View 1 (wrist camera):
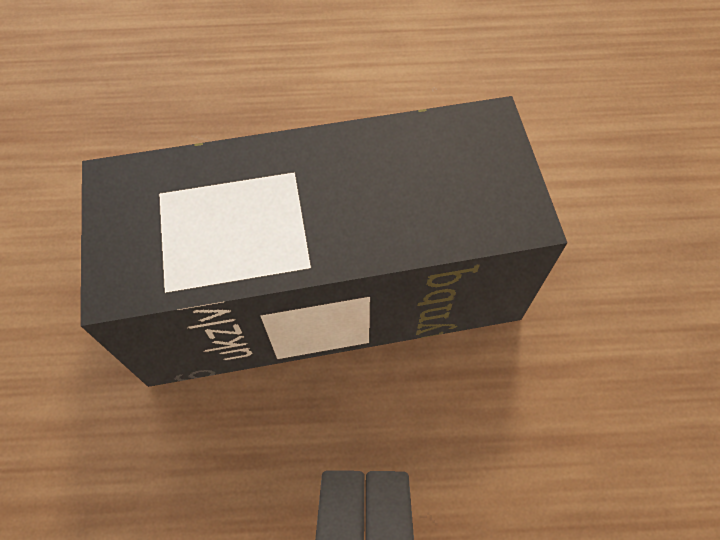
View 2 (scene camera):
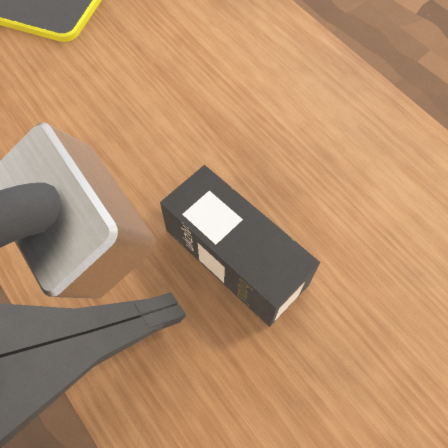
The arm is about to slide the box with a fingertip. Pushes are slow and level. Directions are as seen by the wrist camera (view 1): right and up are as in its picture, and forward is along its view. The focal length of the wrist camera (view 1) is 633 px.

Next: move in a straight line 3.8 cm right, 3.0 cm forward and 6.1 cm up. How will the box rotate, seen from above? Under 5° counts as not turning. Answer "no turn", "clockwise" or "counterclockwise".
counterclockwise
